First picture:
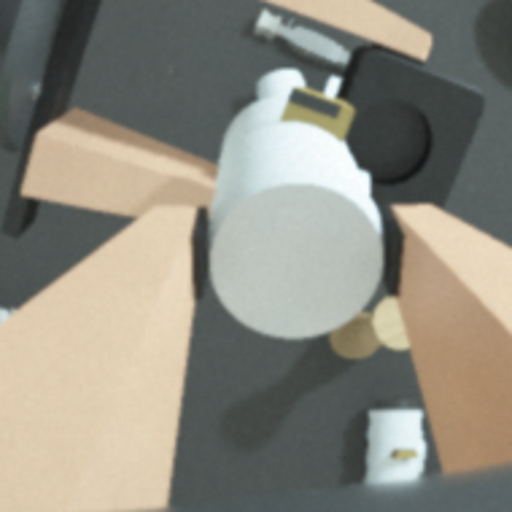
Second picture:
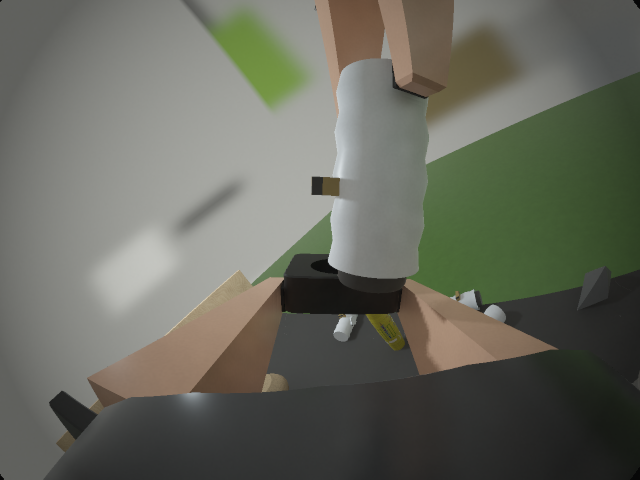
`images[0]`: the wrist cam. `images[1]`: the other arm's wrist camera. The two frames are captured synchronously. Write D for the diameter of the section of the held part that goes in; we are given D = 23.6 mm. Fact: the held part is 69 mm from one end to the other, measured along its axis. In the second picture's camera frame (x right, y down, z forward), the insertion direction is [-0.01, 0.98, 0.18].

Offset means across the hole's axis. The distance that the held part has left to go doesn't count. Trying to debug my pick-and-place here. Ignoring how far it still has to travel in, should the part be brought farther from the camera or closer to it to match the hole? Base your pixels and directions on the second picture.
Farther
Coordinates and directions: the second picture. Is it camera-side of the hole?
Yes.
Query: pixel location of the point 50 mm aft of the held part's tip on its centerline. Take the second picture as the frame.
[382, 131]
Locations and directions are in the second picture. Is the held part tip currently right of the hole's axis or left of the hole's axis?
Right
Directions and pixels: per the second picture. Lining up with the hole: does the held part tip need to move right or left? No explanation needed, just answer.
Left
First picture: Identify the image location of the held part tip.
[281, 149]
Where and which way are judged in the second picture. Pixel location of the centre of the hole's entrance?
[337, 265]
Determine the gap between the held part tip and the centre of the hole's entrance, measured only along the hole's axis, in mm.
3.0 mm
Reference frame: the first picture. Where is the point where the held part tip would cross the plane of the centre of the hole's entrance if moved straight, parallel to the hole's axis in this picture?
[281, 146]
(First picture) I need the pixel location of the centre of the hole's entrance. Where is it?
[390, 143]
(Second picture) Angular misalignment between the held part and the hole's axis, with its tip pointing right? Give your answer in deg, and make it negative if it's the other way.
-2.4
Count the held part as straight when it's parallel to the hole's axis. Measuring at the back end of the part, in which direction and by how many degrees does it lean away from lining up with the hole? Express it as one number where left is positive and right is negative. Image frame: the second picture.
-2.4°
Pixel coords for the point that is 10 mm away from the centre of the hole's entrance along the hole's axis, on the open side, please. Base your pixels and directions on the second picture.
[337, 243]
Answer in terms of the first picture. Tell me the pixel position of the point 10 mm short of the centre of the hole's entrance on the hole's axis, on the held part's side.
[398, 152]
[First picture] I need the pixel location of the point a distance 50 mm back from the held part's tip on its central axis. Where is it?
[291, 220]
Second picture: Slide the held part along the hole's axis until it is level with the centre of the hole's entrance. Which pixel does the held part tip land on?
[370, 288]
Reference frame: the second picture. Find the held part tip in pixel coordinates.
[371, 280]
